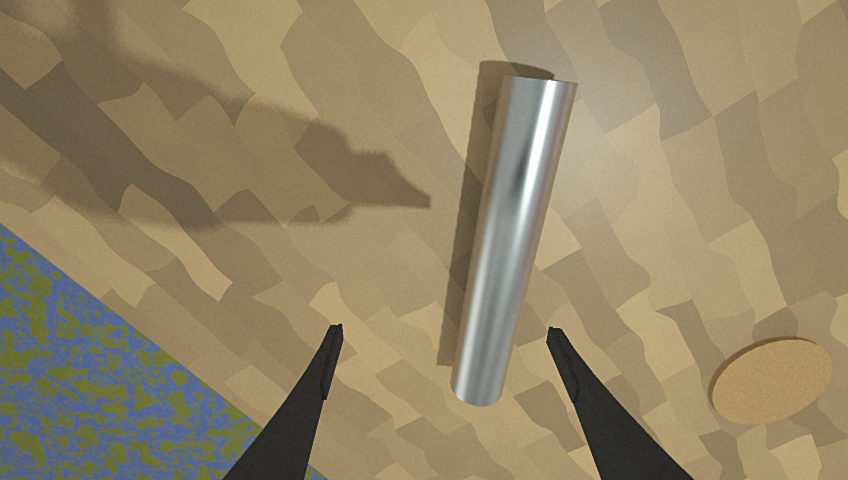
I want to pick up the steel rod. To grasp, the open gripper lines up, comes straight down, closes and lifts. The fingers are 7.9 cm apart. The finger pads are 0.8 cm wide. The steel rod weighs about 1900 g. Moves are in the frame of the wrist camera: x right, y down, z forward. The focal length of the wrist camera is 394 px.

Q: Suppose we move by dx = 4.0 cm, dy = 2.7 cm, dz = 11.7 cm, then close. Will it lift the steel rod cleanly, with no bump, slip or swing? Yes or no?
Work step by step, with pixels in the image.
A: Open fingertips: (437, 331) and (552, 332)
Their height above the table: 1.7 cm
Way in: clear.
The fingers overlap it by 2.1 cm from their tips.
Width at the pads: 3.8 cm
Once gripped, the pads press on it head-on.
Weight: about 1900 g
Center of mass: (502, 259), 5.7 cm horizontally from the middle of where it's gripped
That's more twist than the pads can resist.
Answer: No

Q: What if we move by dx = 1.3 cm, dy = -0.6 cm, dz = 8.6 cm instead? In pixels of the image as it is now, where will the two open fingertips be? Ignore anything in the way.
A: (394, 288) and (525, 290)

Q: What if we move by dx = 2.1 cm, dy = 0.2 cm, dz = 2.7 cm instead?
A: (401, 321) and (574, 323)
